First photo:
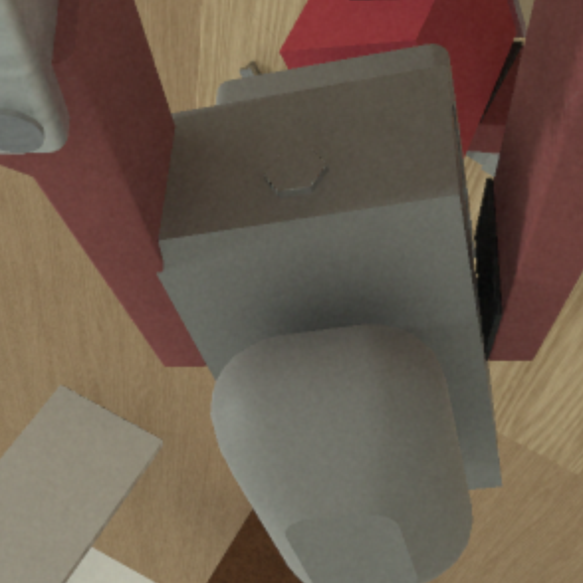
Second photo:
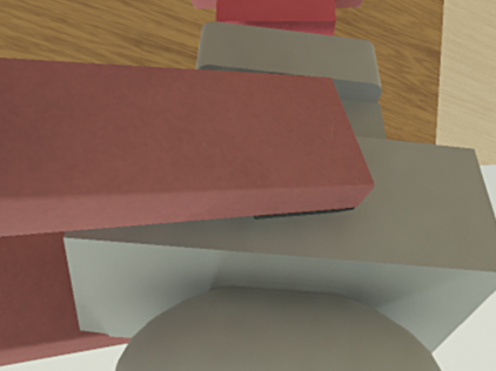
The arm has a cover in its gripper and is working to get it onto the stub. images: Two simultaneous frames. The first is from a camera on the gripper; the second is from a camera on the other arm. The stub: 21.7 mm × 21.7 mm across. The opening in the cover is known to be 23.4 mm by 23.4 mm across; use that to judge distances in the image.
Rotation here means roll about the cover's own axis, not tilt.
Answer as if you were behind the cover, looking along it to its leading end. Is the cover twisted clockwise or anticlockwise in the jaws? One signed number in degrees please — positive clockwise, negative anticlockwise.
-10
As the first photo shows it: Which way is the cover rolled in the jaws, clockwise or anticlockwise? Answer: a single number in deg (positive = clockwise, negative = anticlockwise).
-10
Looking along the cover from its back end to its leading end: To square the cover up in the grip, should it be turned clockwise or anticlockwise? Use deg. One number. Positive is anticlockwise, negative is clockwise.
-10
